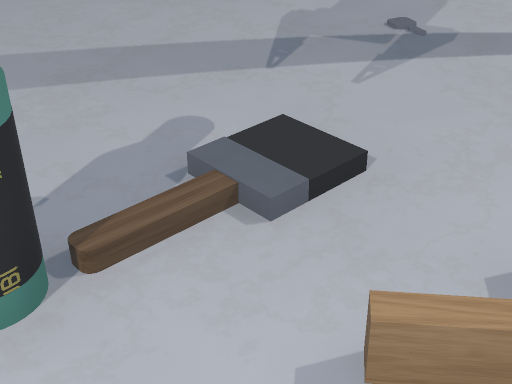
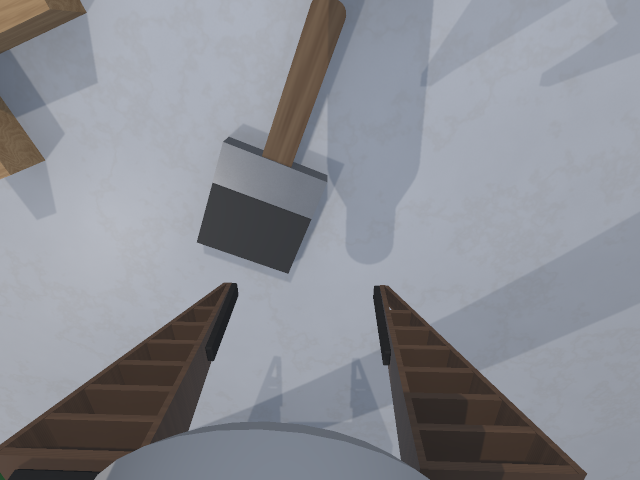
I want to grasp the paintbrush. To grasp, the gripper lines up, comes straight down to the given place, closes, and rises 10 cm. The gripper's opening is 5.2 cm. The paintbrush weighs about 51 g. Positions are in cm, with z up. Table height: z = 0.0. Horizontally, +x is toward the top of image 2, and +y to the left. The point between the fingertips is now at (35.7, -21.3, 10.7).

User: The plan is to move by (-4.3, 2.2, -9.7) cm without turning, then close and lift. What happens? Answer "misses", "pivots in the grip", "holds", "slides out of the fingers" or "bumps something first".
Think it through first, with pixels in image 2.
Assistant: Open fingertips: (244, 254) and (322, 255)
Their height above the table: 1.0 cm
Way in: a finger hits the paintbrush at (243, 258).
Answer: bumps something first
